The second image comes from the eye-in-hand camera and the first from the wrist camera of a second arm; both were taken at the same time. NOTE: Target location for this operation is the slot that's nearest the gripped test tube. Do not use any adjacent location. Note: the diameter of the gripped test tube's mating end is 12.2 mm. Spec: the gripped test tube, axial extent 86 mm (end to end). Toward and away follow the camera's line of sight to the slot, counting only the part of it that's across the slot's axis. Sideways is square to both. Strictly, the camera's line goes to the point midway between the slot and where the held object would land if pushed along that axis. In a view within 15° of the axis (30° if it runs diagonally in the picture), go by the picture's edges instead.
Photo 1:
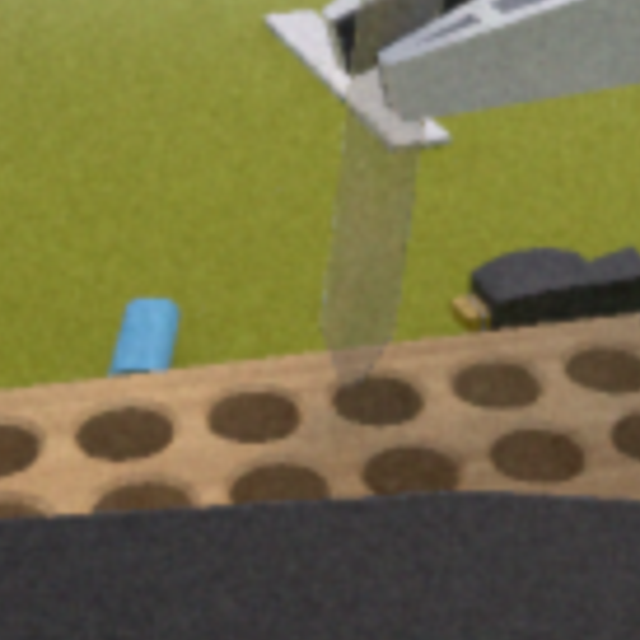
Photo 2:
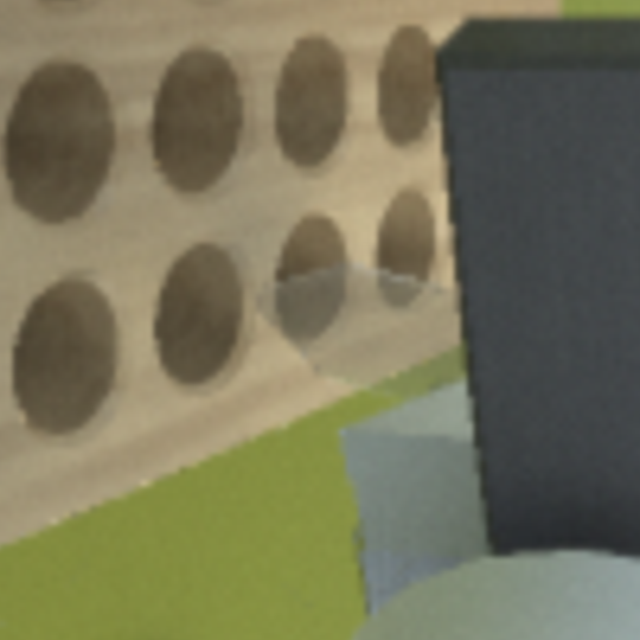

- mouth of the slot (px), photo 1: (378, 395)
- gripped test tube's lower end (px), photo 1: (349, 386)
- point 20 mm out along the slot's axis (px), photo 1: (382, 290)
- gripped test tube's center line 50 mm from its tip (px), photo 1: (387, 101)
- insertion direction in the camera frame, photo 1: [-0.05, 0.92, 0.40]
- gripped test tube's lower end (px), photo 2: (265, 299)
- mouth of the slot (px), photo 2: (208, 316)
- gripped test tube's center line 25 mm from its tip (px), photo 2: (451, 351)
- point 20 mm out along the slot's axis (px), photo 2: (364, 351)
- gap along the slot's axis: 3.6 mm
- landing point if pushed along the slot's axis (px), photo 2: (238, 293)
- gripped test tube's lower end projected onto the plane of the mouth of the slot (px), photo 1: (348, 404)

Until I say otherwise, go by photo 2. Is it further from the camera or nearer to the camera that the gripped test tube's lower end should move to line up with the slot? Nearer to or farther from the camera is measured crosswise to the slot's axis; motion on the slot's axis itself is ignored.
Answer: nearer

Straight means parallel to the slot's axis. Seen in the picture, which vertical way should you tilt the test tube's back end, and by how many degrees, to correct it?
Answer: Up, 3°

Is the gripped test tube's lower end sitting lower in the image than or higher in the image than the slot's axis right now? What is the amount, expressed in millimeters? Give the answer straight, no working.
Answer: higher, 3.1 mm

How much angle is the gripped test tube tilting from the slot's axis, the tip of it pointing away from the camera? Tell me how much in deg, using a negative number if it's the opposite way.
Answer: +5
